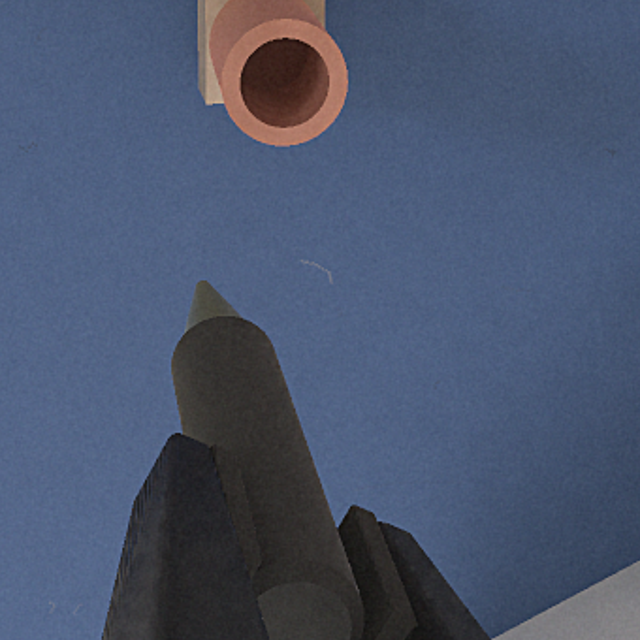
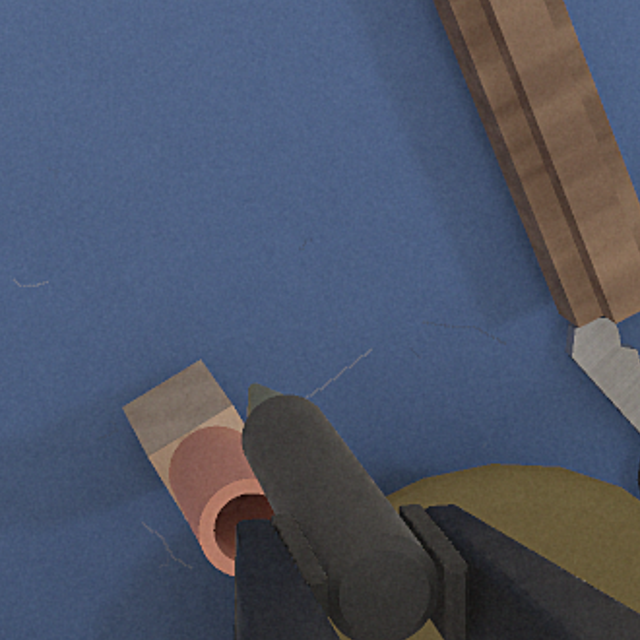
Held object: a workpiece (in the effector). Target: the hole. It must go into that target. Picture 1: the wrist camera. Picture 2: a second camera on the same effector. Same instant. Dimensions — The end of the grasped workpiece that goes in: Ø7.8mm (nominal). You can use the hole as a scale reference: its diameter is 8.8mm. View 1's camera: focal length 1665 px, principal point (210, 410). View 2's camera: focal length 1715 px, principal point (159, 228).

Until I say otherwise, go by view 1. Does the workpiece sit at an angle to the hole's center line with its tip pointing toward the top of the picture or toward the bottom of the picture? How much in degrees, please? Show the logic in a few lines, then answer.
Tip at (203, 287)
50 mm back along its center line: (268, 530)
If it were straight, that would be at (238, 509)
The difference has a component of 21.8 px toward the bottom of the picture
At about 13.09 px/mm, that's 21.8 / 13.09 = 1.7 mm
Its rear end leans asin(1.7 / 50) = 2° that way, so its tip points toward the top of the picture
=> up, 2°
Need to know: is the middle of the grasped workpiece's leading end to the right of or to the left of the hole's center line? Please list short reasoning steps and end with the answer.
Tip at (203, 287), hole at (284, 83)
Gap along the axis ≈ 9.4 mm
Pushed straight in, it lands at (198, 259)
Its miss has a component of 84.8 px to the left
Scale that way ≈ 9.99 px/mm
Offset = 84.8 / 9.99 = 8.5 mm
=> left
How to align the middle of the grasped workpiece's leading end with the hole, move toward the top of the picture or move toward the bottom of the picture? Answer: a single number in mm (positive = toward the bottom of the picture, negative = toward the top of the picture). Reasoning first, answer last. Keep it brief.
Tip at (203, 287), hole at (284, 83)
Gap along the axis ≈ 9.4 mm
Pushed straight in, it lands at (198, 259)
Its miss has a component of 175.1 px toward the bottom of the picture
Scale that way ≈ 9.82 px/mm
Offset = 175.1 / 9.82 = 17.8 mm
=> -17.8
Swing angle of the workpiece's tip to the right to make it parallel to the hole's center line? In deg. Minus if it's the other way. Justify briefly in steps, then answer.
Tip at (203, 287)
50 mm back along its center line: (268, 530)
If it were straight, that would be at (238, 509)
The difference has a component of 29.3 px to the right
At about 14.46 px/mm, that's 29.3 / 14.46 = 2.0 mm
Its rear end leans asin(2.0 / 50) = 2° that way, so its tip points to the left
=> +2
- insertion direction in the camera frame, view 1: [-0.05, -0.37, 0.93]
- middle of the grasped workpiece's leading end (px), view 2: (255, 389)
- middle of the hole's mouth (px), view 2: (249, 528)
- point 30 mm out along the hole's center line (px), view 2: (308, 625)
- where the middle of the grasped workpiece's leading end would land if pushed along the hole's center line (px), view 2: (238, 369)
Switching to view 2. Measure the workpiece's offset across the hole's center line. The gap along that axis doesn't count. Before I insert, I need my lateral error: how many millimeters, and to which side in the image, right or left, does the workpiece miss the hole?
1.5 mm, left
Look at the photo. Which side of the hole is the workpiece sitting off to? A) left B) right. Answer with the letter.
A
